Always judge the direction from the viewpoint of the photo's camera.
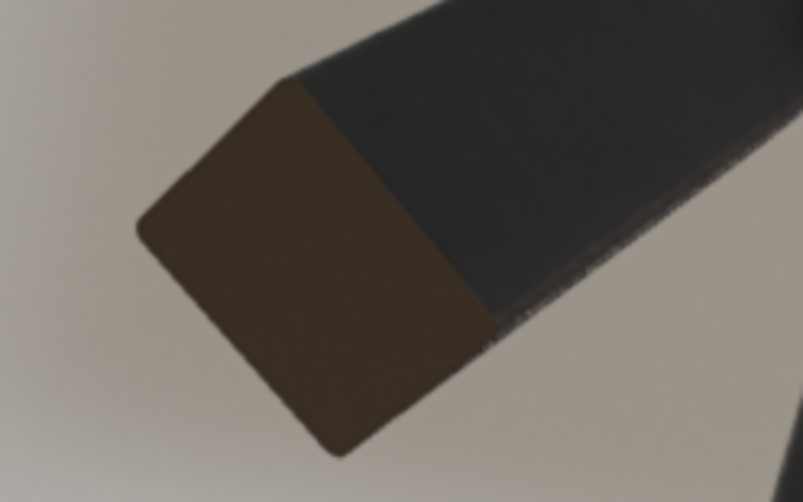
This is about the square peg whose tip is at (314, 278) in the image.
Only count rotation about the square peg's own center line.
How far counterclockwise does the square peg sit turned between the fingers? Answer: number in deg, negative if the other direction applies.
31

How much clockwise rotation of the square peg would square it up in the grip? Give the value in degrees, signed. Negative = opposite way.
31
